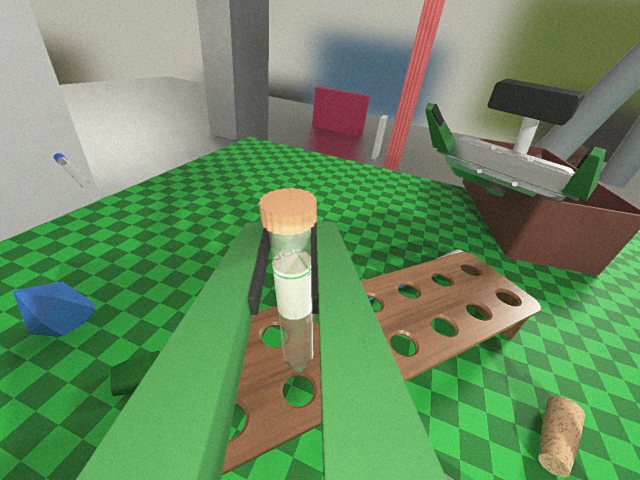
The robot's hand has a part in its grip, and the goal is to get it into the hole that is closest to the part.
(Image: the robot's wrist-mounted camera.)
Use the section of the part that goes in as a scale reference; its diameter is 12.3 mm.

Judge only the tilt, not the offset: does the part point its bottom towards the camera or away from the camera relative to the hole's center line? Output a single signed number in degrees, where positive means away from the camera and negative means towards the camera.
+1
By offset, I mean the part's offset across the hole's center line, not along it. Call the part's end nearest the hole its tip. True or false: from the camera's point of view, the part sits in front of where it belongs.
False
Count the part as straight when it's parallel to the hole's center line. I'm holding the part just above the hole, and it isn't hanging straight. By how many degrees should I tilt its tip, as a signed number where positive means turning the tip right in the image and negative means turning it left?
-6°
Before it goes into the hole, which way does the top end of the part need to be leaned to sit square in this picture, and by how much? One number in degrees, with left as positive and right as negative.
-6°
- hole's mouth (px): [298, 388]
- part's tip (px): [299, 369]
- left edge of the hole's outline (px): [282, 386]
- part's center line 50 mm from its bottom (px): [293, 286]
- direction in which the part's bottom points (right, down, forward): [0.00, 0.81, 0.58]
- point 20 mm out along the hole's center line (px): [301, 362]
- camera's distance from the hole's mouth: 14.3 cm
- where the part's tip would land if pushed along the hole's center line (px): [298, 379]
